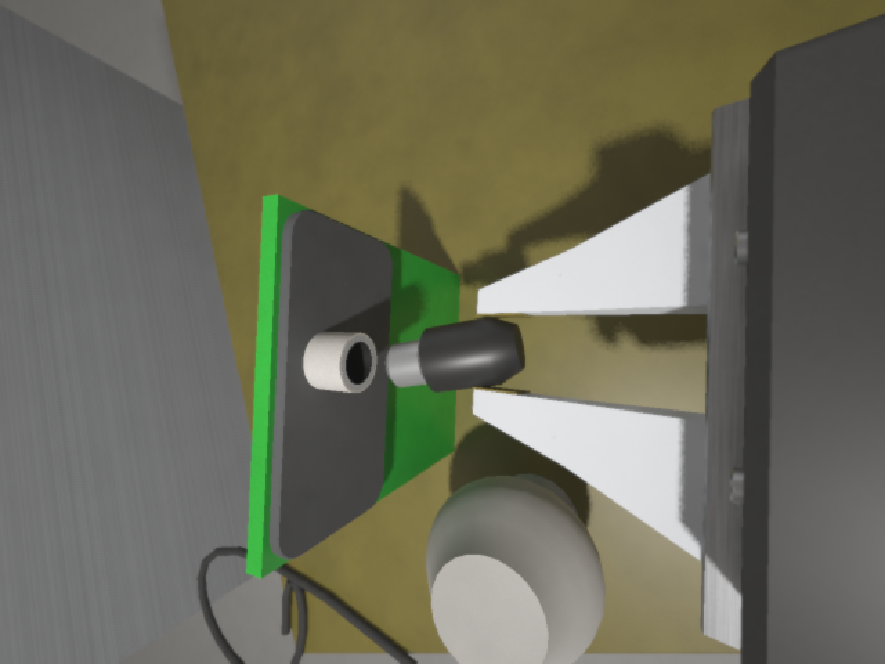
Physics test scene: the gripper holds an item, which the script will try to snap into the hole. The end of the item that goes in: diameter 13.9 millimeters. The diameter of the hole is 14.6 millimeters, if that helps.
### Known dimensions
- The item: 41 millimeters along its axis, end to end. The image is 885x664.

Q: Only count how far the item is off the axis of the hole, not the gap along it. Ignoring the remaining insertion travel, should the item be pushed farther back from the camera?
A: Yes.
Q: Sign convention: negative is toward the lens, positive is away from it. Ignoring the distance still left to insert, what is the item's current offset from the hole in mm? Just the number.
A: -1.5
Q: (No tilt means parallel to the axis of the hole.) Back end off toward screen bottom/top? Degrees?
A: Toward screen top, 12°
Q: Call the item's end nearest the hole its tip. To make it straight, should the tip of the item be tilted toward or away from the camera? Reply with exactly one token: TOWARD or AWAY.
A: AWAY
